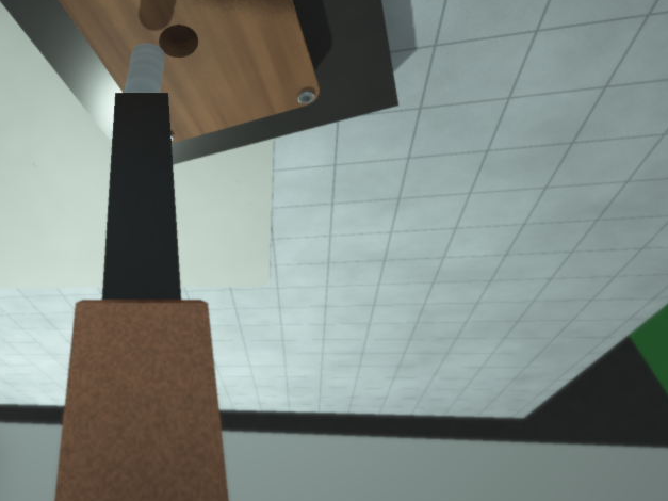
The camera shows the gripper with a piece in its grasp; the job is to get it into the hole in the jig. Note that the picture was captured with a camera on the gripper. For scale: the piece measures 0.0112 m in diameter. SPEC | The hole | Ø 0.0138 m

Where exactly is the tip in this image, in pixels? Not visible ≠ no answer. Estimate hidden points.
[148, 55]
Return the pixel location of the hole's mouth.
[178, 41]
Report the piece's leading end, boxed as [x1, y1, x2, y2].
[132, 43, 165, 67]
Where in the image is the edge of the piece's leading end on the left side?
[131, 53]
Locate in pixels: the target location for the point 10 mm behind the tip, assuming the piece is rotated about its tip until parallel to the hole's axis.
[146, 74]
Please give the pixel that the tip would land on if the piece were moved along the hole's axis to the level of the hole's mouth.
[150, 39]
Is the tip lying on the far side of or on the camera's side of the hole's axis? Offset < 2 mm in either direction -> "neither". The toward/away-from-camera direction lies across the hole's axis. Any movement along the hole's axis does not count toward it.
neither
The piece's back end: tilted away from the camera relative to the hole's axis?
yes
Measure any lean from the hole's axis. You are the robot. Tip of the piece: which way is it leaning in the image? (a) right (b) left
a
